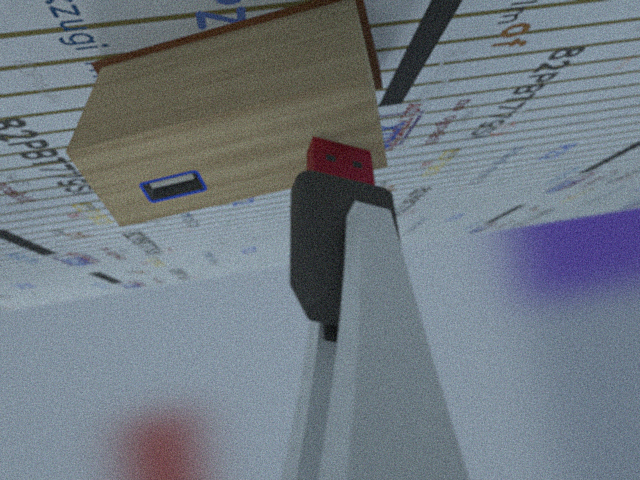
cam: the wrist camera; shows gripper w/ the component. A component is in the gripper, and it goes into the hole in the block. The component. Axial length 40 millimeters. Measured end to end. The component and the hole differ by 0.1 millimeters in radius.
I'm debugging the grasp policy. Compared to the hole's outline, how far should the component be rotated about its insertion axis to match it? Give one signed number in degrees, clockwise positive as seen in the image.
-33.7°

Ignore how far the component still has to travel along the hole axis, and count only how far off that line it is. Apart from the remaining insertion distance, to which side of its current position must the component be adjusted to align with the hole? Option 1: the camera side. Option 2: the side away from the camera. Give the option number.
2

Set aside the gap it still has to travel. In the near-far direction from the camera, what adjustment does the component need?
Move it farther from the camera.

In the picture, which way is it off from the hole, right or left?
right

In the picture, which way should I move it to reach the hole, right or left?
left

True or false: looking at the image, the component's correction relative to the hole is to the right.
False
